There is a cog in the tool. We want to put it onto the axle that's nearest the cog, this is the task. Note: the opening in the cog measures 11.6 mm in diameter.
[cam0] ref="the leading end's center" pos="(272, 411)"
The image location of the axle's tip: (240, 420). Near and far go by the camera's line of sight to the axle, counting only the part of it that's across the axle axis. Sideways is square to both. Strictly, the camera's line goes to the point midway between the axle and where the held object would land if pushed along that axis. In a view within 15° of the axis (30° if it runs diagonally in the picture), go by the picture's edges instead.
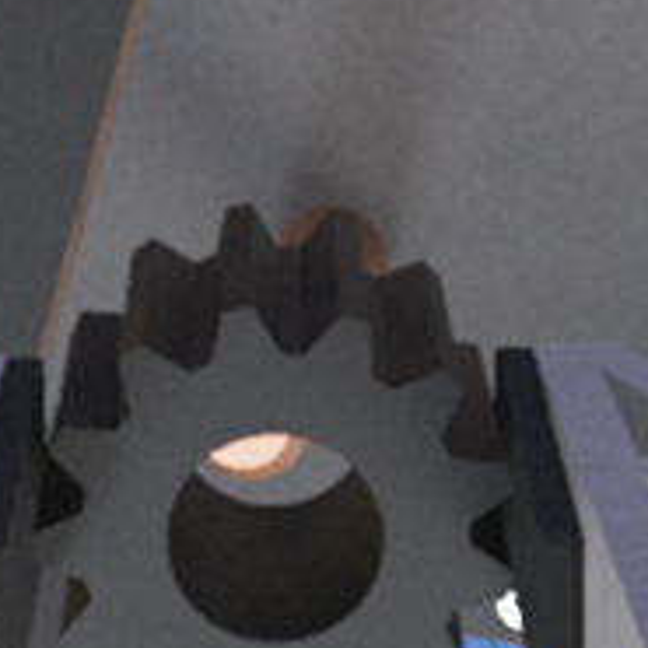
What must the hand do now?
Tilt the cog's tail end 9 degrees to the left and 5 degrees further from the camera, pivoting on its leading end. Move the cog 1.5 mm to the left and 13.0 mm further from the camera. Then guide it straight on.

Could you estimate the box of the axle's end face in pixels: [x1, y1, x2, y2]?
[192, 372, 290, 467]

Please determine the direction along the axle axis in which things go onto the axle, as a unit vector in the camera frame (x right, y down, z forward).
[0.17, -0.23, 0.96]

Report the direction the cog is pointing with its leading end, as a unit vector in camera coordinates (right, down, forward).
[-0.01, -0.23, 0.97]

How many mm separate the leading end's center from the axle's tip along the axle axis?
29.6 mm

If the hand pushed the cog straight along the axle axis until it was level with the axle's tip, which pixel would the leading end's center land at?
(347, 274)
